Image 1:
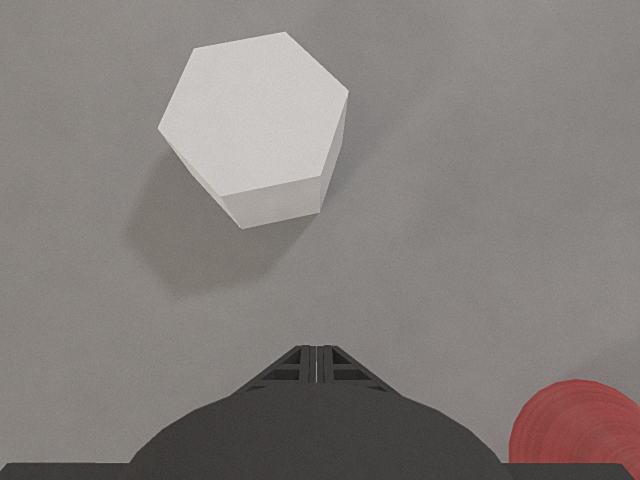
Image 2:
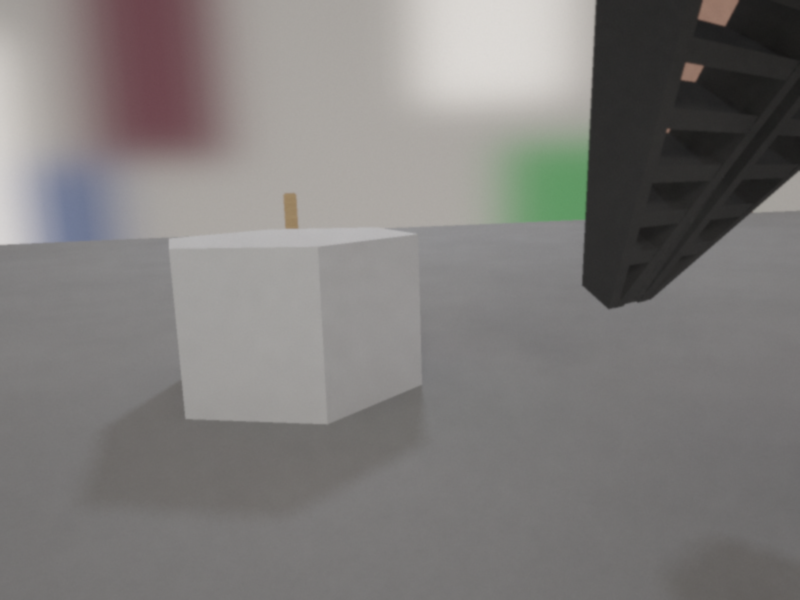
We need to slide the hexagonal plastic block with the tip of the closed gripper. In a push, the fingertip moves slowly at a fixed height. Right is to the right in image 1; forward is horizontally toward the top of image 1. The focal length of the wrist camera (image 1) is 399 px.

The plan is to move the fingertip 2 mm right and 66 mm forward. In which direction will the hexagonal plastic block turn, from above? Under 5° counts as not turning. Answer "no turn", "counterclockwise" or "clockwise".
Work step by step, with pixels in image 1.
The push goes from (316, 354) to (322, 149).
In image 1, it goes mostly up.
The center of mass is at (262, 137). Projected to the push's height, it's at (257, 121).
The push's line passes right of the center of mass.
Pushing up, right of the center of mass, turns it counterclockwise.
Answer: counterclockwise
